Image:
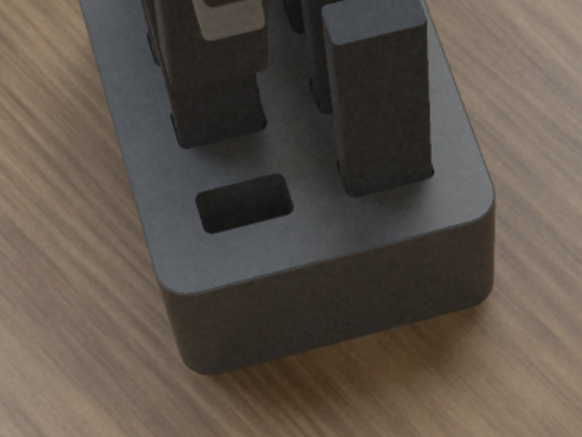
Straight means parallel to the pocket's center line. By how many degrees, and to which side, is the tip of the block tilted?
3° to the left

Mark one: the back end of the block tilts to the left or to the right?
right

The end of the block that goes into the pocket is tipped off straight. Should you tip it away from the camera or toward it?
toward
